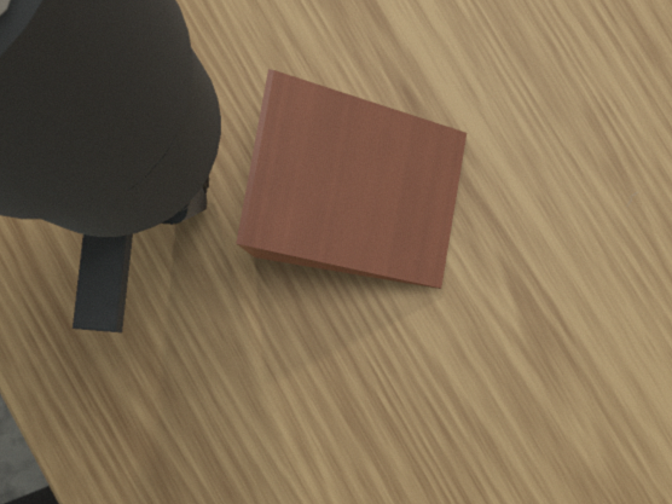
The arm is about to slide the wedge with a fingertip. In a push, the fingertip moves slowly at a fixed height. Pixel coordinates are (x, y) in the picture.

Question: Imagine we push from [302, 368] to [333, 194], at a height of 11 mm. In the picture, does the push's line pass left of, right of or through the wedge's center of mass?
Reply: Through it

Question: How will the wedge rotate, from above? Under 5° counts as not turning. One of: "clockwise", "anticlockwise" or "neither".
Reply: neither
